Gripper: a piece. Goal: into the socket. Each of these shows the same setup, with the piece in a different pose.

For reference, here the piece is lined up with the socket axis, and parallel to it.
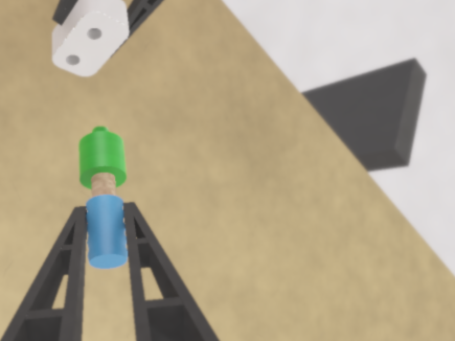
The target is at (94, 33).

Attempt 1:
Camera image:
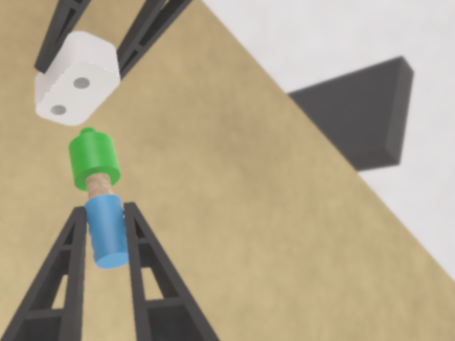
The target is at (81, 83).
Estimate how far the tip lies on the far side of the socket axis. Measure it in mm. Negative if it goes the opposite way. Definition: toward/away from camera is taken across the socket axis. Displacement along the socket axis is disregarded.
3.2
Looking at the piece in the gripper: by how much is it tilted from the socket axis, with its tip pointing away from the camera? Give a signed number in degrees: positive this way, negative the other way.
0

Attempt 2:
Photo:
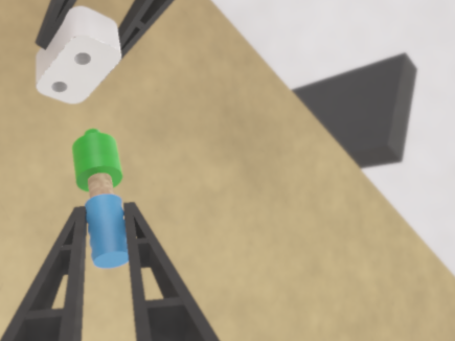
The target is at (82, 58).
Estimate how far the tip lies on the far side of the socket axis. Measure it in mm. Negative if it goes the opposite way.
10.4
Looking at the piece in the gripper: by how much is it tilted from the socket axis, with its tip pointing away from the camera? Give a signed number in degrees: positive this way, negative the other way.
2

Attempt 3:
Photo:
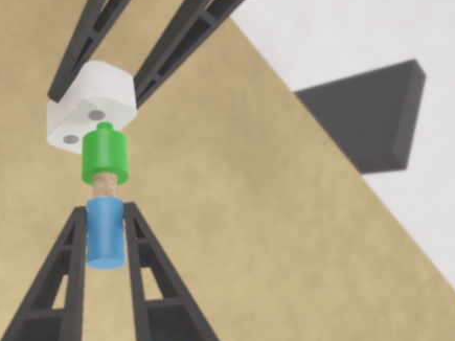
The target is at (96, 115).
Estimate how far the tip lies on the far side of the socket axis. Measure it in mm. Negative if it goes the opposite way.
-0.6
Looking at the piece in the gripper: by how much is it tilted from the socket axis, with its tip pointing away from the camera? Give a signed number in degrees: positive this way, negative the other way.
-4

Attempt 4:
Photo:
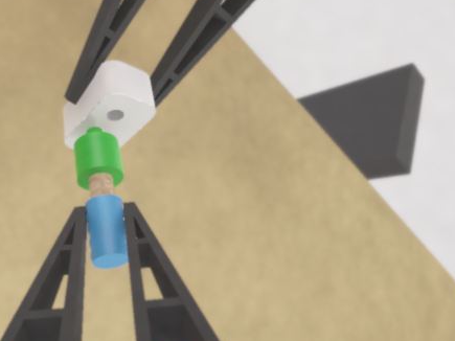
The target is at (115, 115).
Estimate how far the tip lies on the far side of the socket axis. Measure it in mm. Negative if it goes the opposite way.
4.3
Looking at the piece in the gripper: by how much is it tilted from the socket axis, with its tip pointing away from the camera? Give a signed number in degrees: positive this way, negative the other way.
0
